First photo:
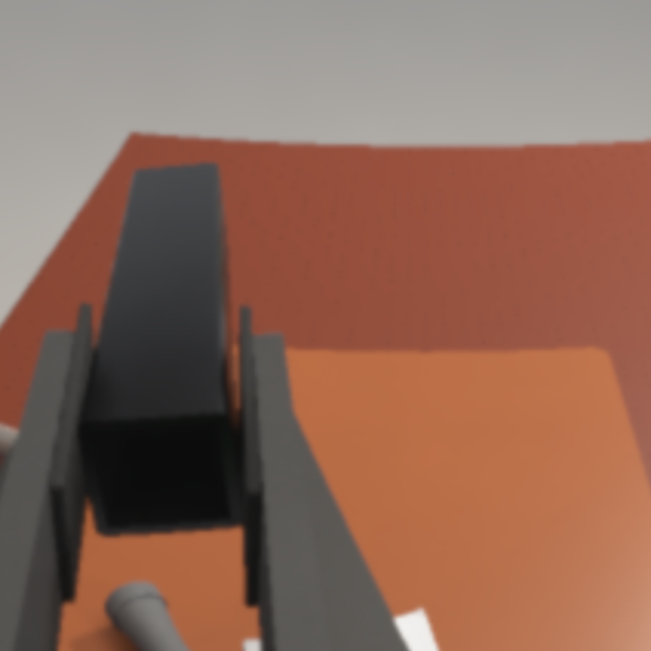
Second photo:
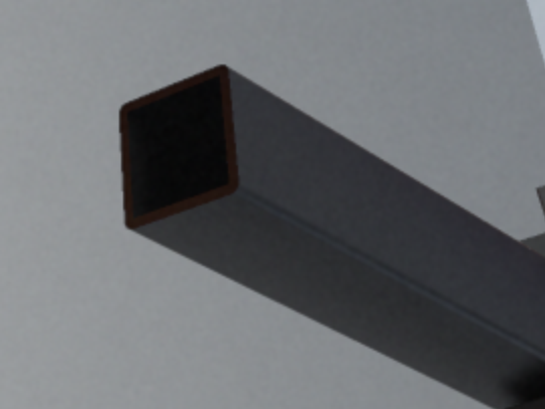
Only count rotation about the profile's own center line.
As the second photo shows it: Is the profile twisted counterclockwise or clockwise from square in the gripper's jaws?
clockwise
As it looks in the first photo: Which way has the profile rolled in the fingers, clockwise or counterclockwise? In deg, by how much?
counterclockwise, 7°
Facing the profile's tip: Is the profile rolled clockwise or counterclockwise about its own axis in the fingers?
clockwise
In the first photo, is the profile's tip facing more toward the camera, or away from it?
away
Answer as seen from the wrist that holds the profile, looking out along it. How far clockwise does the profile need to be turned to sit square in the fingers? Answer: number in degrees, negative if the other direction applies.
7
